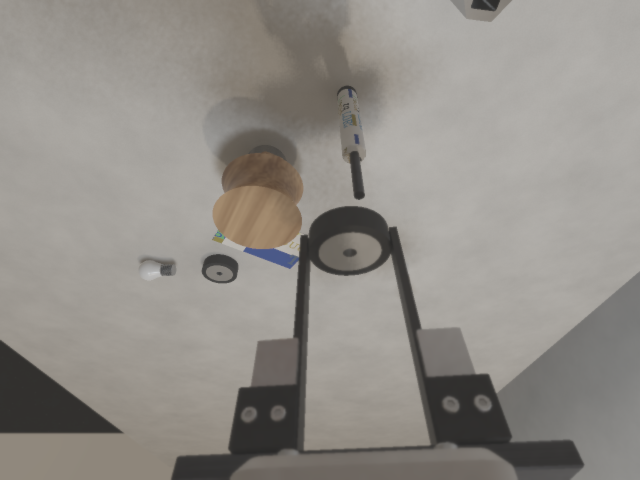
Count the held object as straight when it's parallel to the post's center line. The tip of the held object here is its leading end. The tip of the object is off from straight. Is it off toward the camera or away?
toward
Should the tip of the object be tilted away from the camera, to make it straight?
Yes
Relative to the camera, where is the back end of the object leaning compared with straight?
Away from the camera
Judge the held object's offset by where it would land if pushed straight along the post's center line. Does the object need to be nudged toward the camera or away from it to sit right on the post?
Toward it
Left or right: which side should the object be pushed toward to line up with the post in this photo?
right
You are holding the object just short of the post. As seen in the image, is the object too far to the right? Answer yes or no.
No
